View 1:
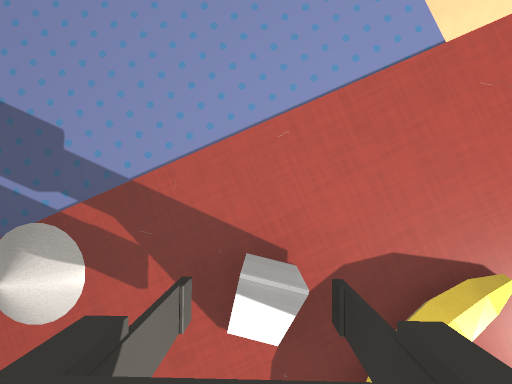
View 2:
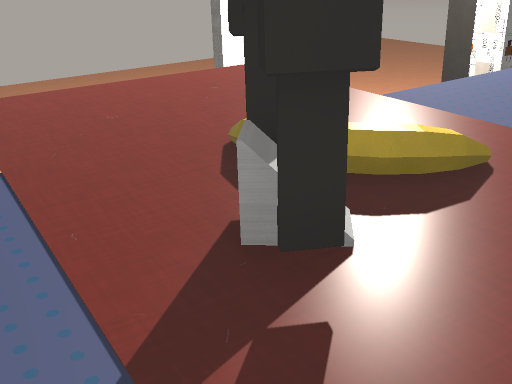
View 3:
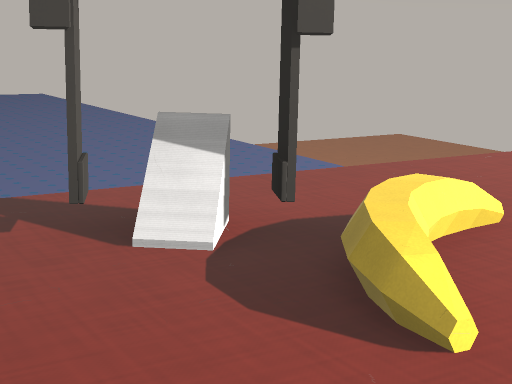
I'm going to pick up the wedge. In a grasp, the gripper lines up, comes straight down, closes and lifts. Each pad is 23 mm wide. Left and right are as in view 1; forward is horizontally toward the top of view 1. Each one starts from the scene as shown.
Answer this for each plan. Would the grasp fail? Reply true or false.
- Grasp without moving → false
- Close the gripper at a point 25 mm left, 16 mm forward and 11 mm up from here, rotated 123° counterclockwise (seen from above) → true
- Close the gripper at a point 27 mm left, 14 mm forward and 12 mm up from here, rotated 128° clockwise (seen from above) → true
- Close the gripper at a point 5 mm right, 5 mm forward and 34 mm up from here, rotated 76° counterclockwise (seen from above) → true
